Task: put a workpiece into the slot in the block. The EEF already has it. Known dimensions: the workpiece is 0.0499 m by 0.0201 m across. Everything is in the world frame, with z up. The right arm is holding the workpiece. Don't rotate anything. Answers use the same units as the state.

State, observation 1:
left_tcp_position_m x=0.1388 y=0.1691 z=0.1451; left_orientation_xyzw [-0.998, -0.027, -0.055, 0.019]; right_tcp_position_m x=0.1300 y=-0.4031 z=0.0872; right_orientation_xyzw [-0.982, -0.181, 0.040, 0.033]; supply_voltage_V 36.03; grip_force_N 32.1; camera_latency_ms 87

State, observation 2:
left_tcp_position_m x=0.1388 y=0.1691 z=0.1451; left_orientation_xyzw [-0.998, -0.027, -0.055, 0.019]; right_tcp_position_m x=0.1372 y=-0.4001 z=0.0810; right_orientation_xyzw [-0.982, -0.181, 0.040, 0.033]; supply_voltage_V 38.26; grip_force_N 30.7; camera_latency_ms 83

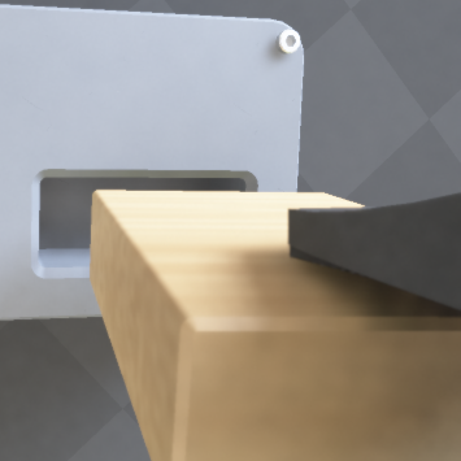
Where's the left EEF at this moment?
x=0.1388 y=0.1691 z=0.1451

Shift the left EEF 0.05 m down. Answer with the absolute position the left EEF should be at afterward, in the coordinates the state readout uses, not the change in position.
x=0.1388 y=0.1691 z=0.0951
